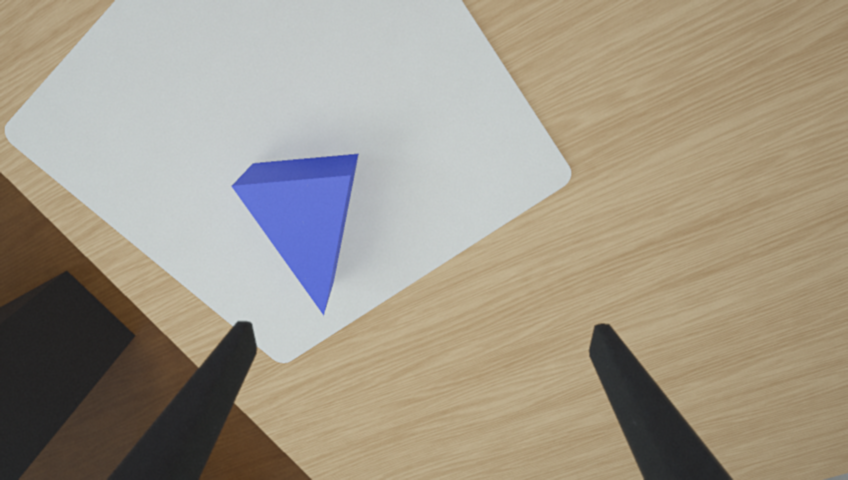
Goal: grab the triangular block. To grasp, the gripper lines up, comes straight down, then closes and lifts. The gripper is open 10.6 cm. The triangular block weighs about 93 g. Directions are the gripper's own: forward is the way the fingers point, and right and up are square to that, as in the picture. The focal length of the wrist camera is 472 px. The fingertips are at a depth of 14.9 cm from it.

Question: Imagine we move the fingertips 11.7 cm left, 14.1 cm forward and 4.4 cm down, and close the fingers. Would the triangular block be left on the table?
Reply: Yes.
